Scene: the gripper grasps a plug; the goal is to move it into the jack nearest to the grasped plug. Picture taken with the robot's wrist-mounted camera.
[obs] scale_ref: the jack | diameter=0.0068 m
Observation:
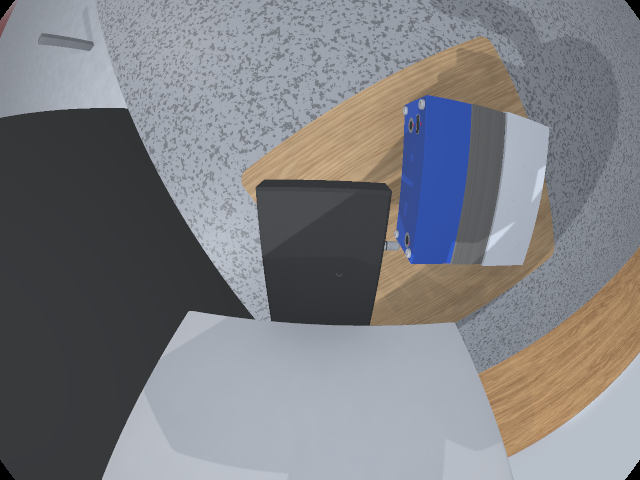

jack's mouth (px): x=407, y=240
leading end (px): x=398, y=246
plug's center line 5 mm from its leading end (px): x=391, y=245
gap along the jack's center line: 8.7 mm
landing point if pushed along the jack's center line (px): x=410, y=246
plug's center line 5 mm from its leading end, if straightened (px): x=391, y=245
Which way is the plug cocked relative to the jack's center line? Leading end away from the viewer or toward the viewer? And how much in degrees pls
Hard to tell from this view: probably between 12° toward and 17° away. A closer look or another angle would help.
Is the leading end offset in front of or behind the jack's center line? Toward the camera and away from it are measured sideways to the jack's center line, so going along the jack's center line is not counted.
in front
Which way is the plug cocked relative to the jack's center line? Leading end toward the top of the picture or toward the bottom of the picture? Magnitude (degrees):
down, 1°
